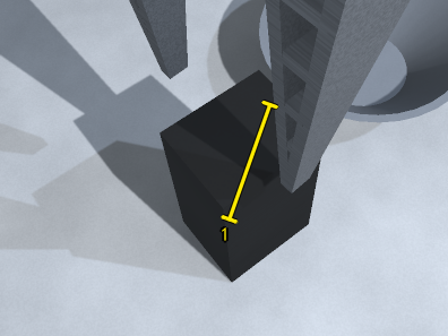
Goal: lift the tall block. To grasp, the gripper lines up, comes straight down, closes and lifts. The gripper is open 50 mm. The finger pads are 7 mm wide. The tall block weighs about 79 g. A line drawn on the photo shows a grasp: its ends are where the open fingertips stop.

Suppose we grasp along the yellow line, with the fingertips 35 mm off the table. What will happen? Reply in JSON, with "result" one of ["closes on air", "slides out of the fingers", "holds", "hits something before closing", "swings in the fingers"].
{"result": "hits something before closing"}
